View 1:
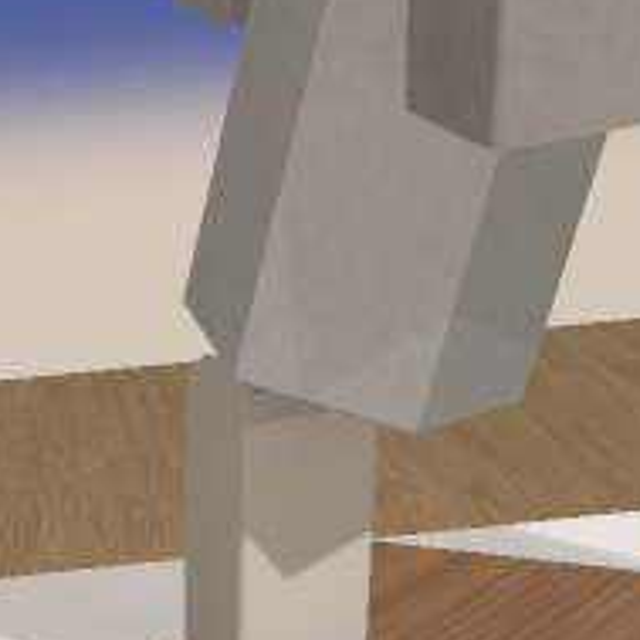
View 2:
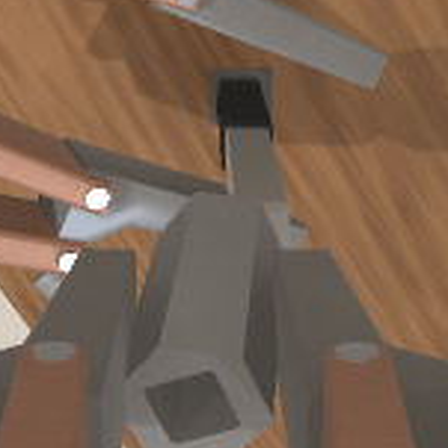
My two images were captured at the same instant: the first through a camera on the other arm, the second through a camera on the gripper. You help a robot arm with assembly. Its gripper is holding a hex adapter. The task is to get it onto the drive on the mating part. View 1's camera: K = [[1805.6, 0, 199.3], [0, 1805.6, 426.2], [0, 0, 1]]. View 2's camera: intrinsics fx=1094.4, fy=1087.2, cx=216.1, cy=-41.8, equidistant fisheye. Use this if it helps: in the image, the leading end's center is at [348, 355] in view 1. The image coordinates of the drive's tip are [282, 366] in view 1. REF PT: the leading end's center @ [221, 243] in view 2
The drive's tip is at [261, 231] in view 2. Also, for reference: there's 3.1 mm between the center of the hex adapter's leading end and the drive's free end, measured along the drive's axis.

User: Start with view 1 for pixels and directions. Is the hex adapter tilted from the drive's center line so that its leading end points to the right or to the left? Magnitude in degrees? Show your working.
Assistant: Leading end at [348, 355]
10 mm back along its center line: [392, 197]
If it were straight, that would be at [356, 193]
The difference has a component of 36.0 px to the right
At about 17.56 px/mm, that's 36.0 / 17.56 = 2.1 mm
Its back end leans asin(2.1 / 10) = 12° that way, so its leading end points to the left
So: left, 12 degrees

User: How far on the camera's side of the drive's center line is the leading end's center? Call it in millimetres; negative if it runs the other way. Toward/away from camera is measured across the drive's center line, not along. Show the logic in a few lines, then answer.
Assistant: View 1: leading end at [348, 355], drive at [282, 366]
View 2: leading end at [221, 243], drive at [261, 231]
Let g be the gap along the axis, d the offset away from view 1's camera, and s the offset to the right in view 1
s ≈ 4.1 mm
In view 1 it looks 0.8 mm out along the axis: 0.92 g + 0.38 d - 0.01 s = 0.8
In view 2 it looks -6.8 mm across the axis (right is positive): 0.79 d - 0.61 s = -6.8
Solving: g = 3.2 mm, d = -5.4 mm
So: 5.4

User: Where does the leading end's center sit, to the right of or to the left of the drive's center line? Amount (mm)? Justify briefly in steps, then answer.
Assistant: Leading end at [348, 355], drive at [282, 366]
Gap along the axis ≈ 3.1 mm
Pushed straight on, it lands at [346, 403]
Its miss has a component of 65.9 px to the right
Scale that way ≈ 16.26 px/mm
Offset = 65.9 / 16.26 = 4.1 mm
So: right, 4.1 mm

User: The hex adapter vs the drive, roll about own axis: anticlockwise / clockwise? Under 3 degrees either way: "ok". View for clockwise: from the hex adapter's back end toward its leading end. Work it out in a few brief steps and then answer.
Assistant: Across its leading end, its midline runs from [239, 295] to [469, 421]
Matched to the drive, that would run from [283, 293] to [423, 426]
So it's rolled about 23° anticlockwise
So: anticlockwise
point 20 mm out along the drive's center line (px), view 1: [291, 50]
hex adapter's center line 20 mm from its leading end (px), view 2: [210, 305]
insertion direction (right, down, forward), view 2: [-0.01, -0.05, 1.00]
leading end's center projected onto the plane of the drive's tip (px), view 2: [221, 237]

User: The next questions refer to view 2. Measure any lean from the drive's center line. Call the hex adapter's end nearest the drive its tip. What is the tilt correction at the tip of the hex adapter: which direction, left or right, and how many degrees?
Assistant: Left, 7°
